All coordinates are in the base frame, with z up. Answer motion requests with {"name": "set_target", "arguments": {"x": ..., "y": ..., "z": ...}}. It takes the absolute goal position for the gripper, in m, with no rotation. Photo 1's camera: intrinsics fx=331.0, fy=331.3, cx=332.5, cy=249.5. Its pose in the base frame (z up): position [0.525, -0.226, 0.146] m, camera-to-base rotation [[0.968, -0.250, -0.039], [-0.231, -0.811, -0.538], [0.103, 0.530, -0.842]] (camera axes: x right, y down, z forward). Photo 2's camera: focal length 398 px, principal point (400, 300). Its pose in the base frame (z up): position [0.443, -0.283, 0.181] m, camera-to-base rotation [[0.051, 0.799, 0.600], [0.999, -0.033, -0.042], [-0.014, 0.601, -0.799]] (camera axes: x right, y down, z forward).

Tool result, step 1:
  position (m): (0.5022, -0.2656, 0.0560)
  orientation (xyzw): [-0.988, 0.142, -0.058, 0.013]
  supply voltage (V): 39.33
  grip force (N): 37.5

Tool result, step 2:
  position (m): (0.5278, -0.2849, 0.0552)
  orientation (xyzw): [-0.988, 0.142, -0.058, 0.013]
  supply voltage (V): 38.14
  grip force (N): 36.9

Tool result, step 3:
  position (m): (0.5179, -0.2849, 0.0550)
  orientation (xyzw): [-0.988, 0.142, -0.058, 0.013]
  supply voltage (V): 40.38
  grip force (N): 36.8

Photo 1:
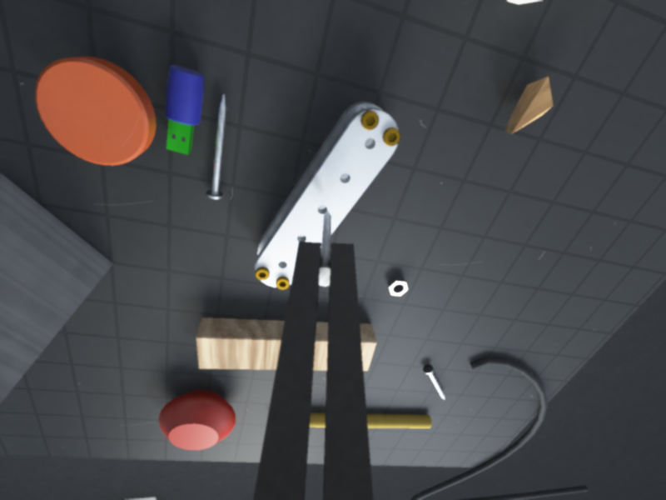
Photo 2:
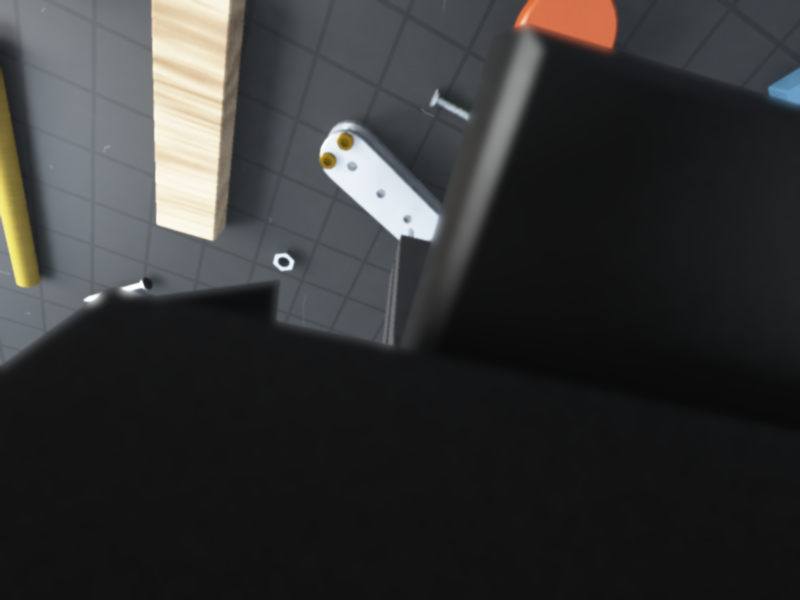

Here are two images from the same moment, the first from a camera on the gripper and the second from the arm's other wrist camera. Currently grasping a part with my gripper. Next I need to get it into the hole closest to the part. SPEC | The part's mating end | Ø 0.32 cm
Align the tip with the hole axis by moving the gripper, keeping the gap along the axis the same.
{"name": "set_target", "arguments": {"x": 0.5158, "y": -0.2859, "z": 0.0550}}
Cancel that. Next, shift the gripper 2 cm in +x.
{"name": "set_target", "arguments": {"x": 0.5379, "y": -0.2849, "z": 0.0550}}
